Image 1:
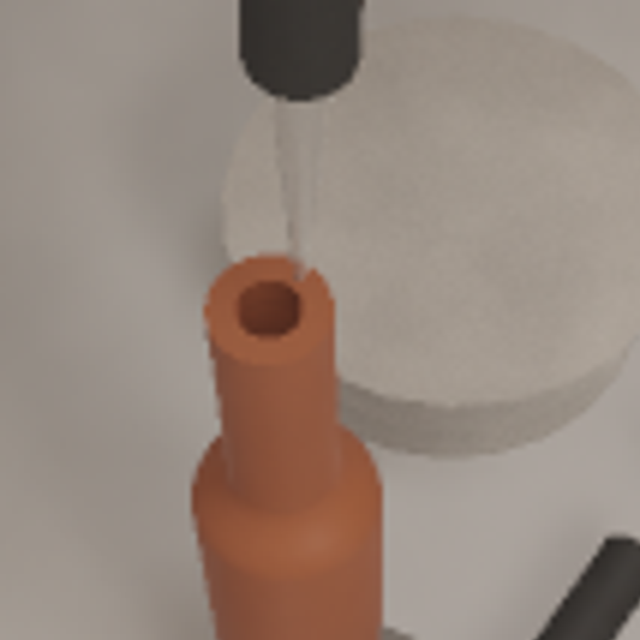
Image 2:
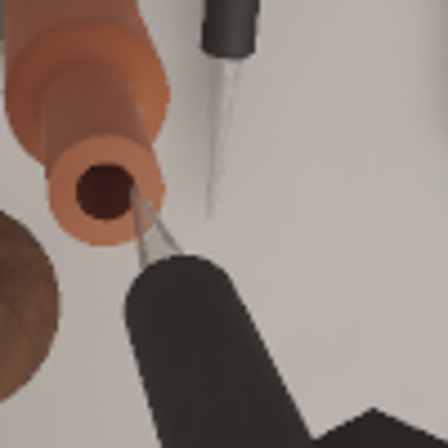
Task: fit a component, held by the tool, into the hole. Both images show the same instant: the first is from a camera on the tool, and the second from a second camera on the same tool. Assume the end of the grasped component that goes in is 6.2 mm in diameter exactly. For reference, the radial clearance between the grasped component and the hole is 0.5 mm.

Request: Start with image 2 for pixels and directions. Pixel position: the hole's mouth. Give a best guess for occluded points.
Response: [106, 191]

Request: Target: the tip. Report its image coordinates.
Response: [134, 191]

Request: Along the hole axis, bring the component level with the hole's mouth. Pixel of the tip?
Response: [130, 176]

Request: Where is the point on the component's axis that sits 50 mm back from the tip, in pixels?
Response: [211, 386]

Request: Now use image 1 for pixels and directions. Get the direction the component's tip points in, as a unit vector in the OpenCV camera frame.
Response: [-0.01, 0.38, 0.93]

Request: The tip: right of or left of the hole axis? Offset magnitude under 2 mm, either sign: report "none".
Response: right

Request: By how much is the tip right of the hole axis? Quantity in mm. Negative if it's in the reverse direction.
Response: 3

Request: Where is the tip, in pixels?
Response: [299, 277]

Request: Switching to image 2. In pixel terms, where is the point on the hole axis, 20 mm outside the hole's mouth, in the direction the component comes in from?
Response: [119, 254]

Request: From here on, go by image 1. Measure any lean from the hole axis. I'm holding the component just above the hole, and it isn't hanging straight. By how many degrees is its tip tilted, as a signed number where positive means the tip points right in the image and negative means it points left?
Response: -2°

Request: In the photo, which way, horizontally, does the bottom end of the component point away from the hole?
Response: Left

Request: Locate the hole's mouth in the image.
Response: [269, 309]

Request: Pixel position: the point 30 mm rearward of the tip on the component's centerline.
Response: [300, 85]

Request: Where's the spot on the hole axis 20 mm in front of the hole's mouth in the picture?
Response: [258, 194]

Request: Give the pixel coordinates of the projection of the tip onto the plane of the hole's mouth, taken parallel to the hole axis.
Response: [301, 307]

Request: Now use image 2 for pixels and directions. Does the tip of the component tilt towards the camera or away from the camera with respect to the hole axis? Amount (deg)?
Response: 0 degrees
